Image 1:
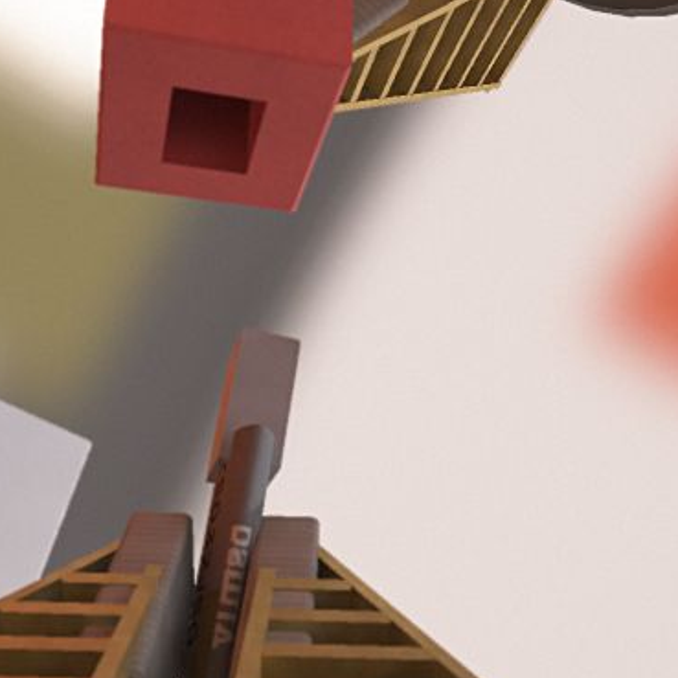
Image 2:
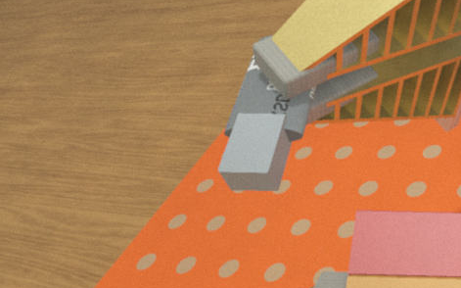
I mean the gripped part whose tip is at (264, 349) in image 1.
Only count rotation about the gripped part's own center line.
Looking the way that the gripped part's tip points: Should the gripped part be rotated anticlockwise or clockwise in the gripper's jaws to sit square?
Anticlockwise
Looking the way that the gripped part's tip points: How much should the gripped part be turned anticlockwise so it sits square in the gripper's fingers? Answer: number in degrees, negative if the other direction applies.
14.3
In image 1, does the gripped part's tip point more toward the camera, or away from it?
Away
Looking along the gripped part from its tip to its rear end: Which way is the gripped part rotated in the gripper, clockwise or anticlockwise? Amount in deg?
14.3 degrees anticlockwise
